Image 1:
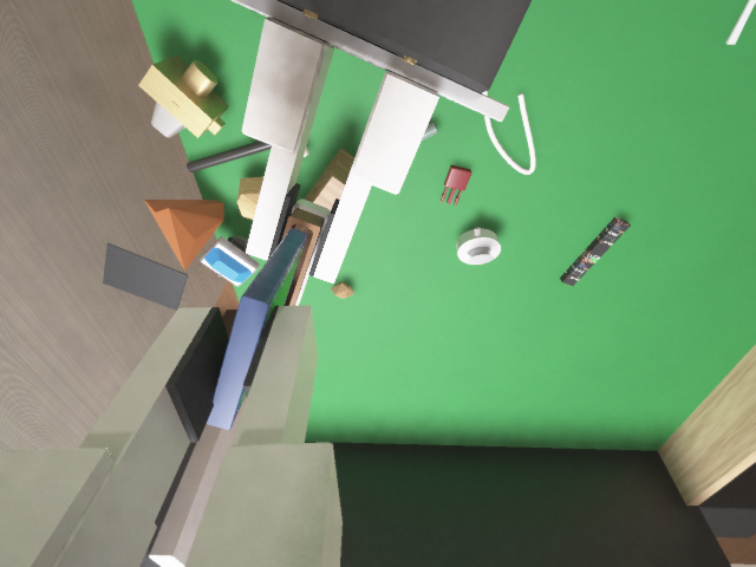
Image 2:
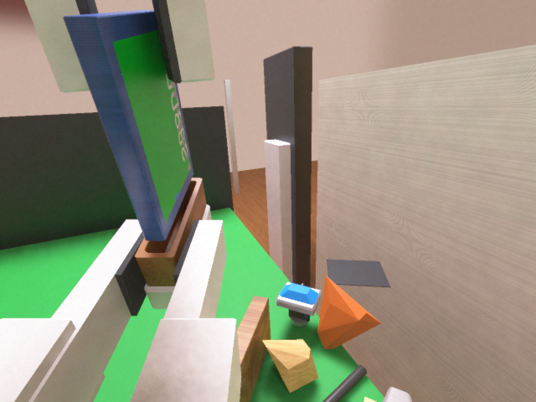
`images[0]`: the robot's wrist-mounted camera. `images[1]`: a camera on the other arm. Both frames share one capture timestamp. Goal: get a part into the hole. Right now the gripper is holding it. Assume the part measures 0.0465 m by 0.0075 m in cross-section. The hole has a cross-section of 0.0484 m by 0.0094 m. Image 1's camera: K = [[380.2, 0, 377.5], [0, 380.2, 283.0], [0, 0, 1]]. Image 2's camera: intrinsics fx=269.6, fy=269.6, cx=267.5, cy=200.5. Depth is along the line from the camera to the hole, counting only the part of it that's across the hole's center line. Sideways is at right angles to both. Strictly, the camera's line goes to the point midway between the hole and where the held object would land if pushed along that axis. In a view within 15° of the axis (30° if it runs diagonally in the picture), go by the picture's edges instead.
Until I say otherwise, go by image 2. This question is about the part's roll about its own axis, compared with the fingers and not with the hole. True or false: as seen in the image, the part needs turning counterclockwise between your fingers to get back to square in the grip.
True
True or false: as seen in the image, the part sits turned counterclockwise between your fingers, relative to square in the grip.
False
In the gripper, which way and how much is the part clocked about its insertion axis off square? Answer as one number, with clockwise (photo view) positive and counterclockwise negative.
22°
